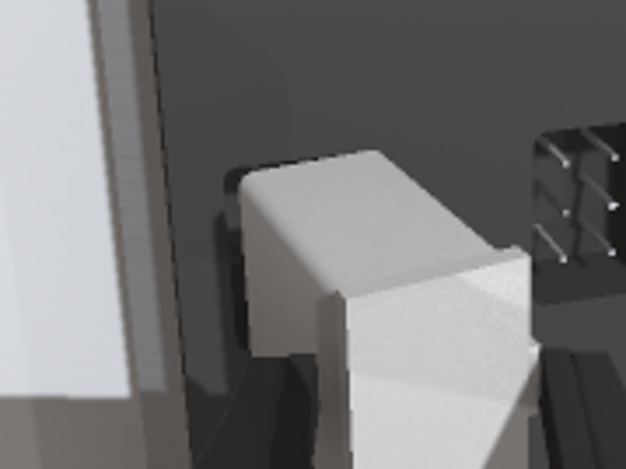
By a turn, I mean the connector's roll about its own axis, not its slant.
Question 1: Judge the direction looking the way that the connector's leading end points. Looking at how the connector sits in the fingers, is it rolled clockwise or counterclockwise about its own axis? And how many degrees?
counterclockwise, 0.1 degrees
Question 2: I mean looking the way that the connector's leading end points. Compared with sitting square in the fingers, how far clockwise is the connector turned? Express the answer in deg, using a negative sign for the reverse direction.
-0.1
